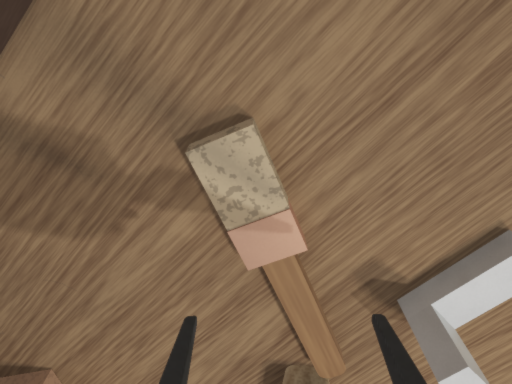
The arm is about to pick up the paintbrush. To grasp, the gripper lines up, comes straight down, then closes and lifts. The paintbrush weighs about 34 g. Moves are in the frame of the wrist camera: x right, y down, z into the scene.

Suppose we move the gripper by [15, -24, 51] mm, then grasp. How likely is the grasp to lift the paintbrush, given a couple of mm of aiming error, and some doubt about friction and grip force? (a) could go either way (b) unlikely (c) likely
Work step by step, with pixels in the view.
Open fingertips: [241, 238] and [368, 237]
Their height above the table: 8 mm
Way in: a finger hits the paintbrush at [239, 240].
Answer: b
